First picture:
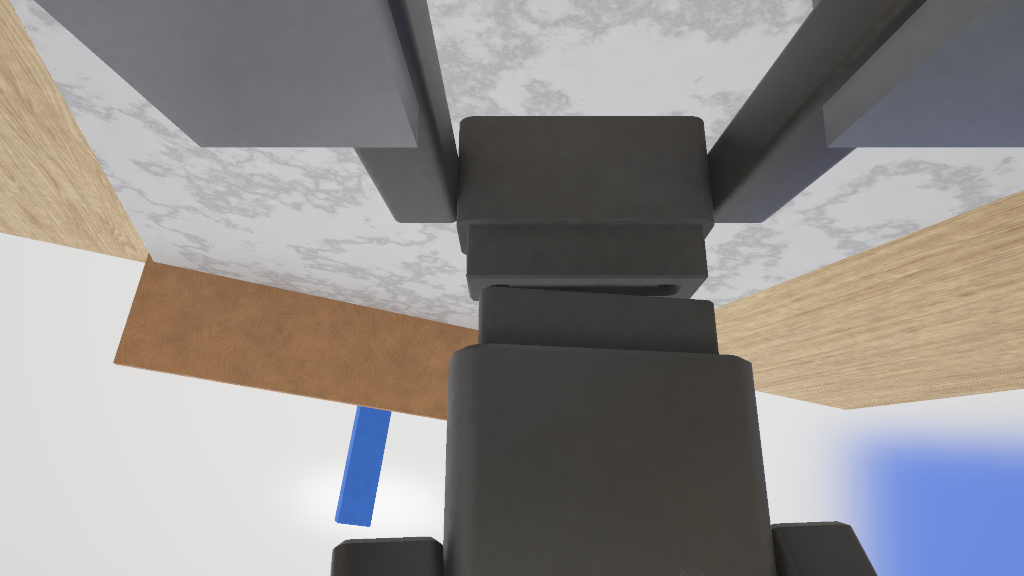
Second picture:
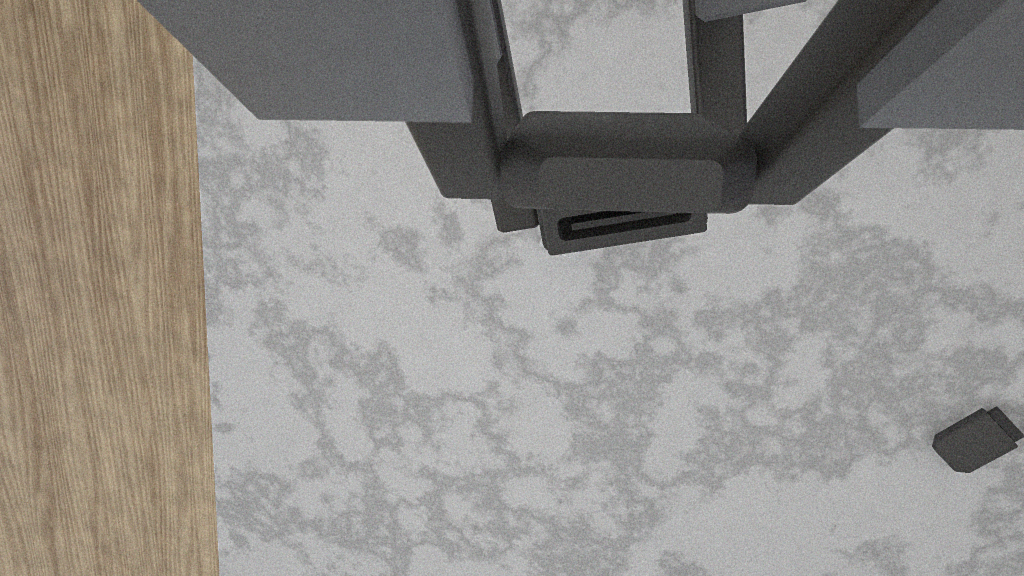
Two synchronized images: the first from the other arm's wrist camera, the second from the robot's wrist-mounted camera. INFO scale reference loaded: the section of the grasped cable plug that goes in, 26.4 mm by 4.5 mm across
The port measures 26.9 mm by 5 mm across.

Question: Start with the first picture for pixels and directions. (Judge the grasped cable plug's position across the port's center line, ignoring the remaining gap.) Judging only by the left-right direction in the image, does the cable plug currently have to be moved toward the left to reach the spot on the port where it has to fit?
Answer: Yes

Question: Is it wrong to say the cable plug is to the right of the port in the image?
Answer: No

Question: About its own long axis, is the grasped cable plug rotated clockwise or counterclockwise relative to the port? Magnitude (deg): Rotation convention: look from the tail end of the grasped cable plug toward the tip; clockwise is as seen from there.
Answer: 11° clockwise

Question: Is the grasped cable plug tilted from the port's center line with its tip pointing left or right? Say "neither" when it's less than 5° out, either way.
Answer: neither

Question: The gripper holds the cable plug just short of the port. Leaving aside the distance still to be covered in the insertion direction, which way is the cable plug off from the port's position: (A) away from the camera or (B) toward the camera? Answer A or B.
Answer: B

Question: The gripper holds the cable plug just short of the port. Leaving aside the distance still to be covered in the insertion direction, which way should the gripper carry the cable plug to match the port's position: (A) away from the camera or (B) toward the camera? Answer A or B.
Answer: A
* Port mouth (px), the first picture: (583, 290)
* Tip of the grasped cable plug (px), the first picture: (598, 298)
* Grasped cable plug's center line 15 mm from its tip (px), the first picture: (604, 436)
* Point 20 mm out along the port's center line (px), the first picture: (589, 434)
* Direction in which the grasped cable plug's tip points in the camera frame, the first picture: [0.00, -0.95, 0.32]
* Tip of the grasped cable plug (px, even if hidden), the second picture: (610, 134)
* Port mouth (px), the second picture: (623, 219)
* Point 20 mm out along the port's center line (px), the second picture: (631, 249)
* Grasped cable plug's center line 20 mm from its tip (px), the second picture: (616, 151)
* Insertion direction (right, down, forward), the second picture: [0.09, -0.35, 0.93]
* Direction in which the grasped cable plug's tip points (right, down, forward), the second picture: [0.09, -0.35, 0.93]
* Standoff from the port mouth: 0.72 cm
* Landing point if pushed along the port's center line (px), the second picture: (608, 129)
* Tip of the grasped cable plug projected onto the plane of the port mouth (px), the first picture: (595, 239)
